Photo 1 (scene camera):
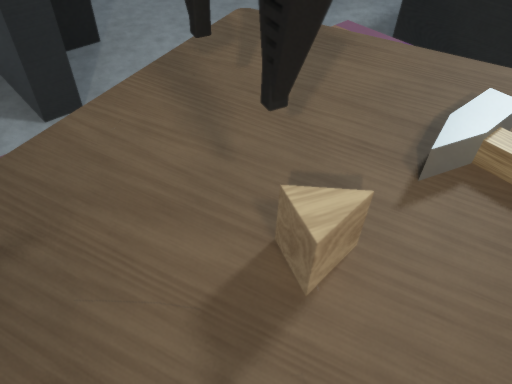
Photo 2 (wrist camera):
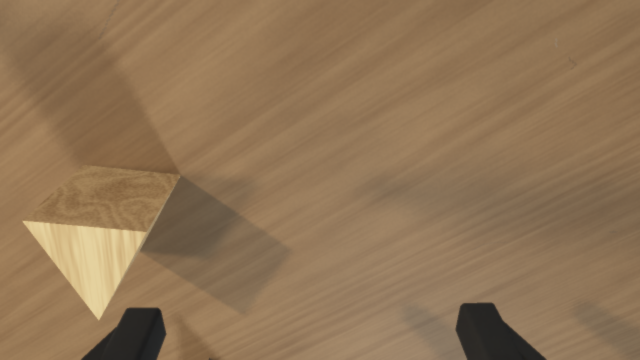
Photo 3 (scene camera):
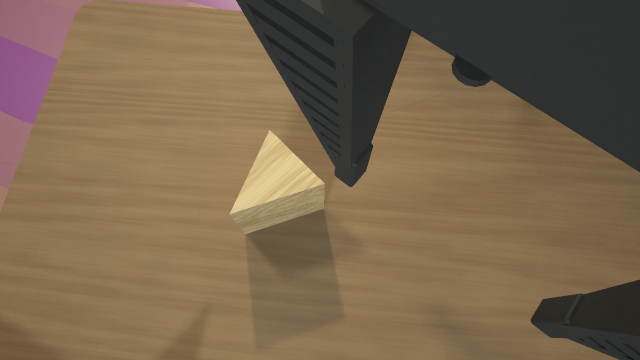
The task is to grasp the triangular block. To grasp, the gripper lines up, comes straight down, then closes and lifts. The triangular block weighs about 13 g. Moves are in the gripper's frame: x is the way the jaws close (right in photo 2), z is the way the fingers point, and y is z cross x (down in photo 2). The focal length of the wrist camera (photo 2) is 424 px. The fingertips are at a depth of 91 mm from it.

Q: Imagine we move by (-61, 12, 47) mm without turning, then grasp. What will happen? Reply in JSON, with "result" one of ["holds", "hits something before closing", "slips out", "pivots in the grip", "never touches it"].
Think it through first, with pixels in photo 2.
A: Open fingertips: (22, 241) and (219, 239)
Their height above the table: 21 mm
Way in: clear.
The fingers overlap it by 15 mm from their tips.
Width at the pads: 21 mm
Once gripped, the pads press on it about 25° from head-on.
Weight: about 13 g
Center of mass: (115, 226), 3 mm horizontally from the middle of where it's gripped
The pads can hold that.
Answer: {"result": "holds"}
